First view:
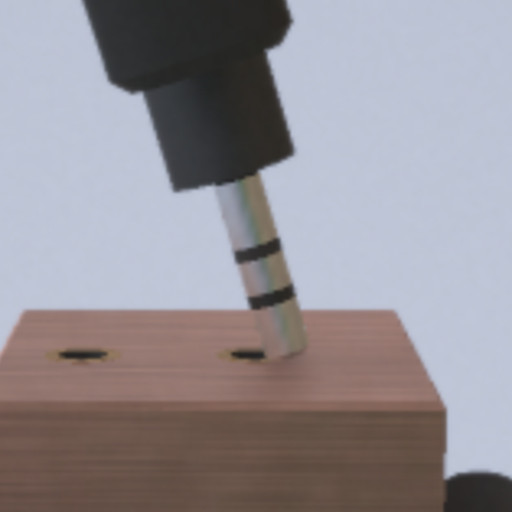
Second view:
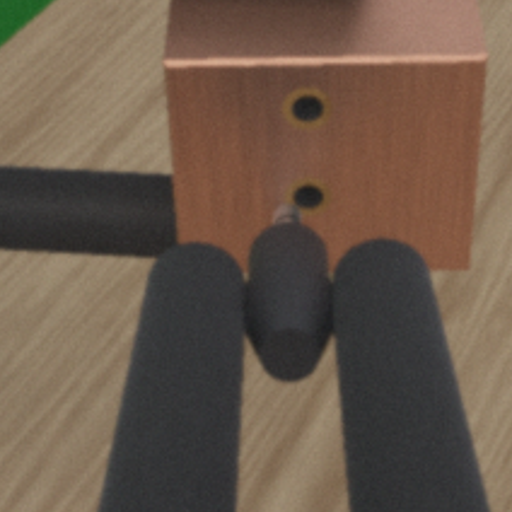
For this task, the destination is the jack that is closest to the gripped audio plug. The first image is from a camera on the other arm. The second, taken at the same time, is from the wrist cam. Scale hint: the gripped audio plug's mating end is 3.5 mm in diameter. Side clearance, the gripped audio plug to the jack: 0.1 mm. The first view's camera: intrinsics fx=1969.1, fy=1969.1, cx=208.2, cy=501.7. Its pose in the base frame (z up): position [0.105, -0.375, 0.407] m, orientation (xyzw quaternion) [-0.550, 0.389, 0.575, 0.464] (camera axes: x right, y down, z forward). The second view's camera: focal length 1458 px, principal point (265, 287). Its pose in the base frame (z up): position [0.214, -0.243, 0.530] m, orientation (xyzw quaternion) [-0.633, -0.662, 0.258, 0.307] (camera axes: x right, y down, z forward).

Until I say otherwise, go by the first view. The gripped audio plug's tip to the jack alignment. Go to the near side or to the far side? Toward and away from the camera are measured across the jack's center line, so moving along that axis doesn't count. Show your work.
The first view: tip at (289, 355), jack at (254, 355)
The second view: tip at (287, 215), jack at (308, 196)
Let g be the gap along the axis, d the offset away from the first view's camera, and s the offset to the right in the first view
s ≈ 2.6 mm
In the first view it looks 0.0 mm out along the axis: 0.98 g + 0.2 d = 0.0
In the second view it looks -2.6 mm across the axis (right is positive): 1.0 d - 0.04 s = -2.6
Solving: g = 0.5 mm, d = -2.5 mm
Final answer: Far side
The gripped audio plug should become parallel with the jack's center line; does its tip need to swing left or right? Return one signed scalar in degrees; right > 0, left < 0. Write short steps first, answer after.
Tip at (289, 355)
20 mm back along its center line: (209, 90)
If it were straight, that would be at (292, 77)
The difference has a component of 82.9 px left
At about 14.14 px/mm, that's 82.9 / 14.14 = 5.9 mm
Its back end leans asin(5.9 / 20) = 17° that way, so its tip points right
Final answer: -17
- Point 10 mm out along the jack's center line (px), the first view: (255, 221)
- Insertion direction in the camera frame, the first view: [0.00, 0.96, 0.27]
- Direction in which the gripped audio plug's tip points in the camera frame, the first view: [0.29, 0.92, 0.25]
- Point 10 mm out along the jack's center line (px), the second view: (309, 248)
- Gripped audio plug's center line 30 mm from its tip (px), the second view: (289, 318)
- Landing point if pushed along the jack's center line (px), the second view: (287, 213)
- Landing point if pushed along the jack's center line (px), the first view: (289, 362)
